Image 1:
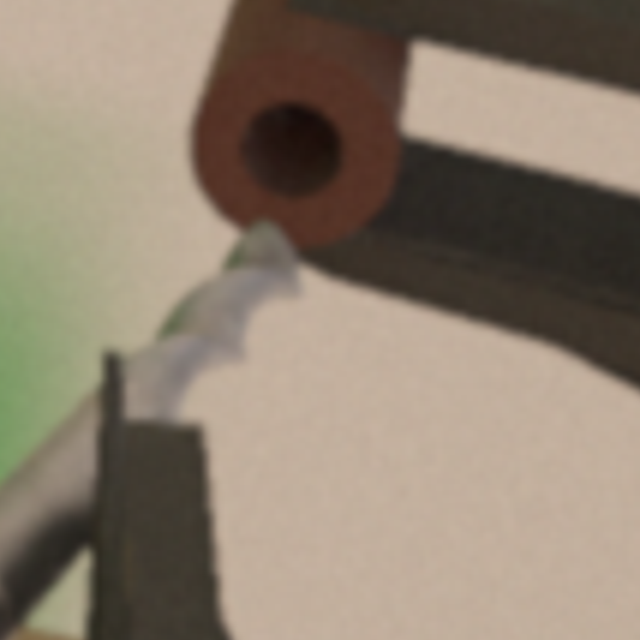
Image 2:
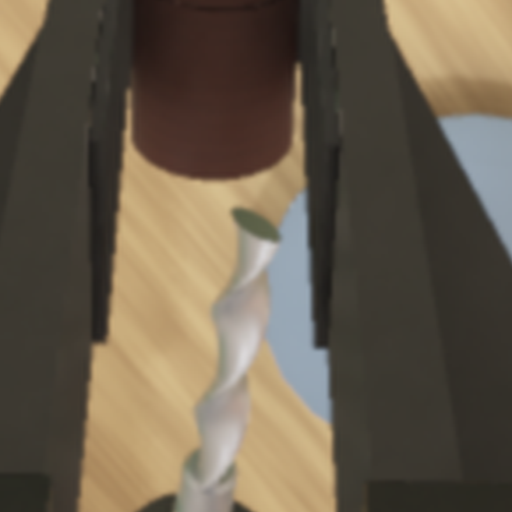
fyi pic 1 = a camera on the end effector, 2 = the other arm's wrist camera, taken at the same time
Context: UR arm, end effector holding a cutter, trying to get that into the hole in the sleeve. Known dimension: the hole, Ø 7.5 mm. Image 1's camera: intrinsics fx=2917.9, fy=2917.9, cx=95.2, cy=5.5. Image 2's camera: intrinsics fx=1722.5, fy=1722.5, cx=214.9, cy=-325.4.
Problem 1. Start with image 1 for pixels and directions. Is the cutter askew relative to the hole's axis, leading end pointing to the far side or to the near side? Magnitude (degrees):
Far side, 5°
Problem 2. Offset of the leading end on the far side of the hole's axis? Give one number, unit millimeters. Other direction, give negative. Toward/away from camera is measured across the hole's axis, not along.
4.3
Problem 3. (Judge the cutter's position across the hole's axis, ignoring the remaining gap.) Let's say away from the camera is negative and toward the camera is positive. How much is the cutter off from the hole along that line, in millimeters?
-4.3 mm
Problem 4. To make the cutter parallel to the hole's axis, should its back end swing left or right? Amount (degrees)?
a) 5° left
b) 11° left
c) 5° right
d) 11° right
d
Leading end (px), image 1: (277, 260)
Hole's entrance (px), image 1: (292, 150)
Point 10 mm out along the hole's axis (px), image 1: (279, 205)
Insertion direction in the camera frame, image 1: [0.15, -0.33, 0.93]
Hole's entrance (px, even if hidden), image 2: (211, 132)
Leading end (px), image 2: (255, 224)
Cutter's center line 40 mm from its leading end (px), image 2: (204, 498)
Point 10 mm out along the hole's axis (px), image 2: (208, 225)
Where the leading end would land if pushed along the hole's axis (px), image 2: (259, 137)
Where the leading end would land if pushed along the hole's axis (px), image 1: (289, 207)
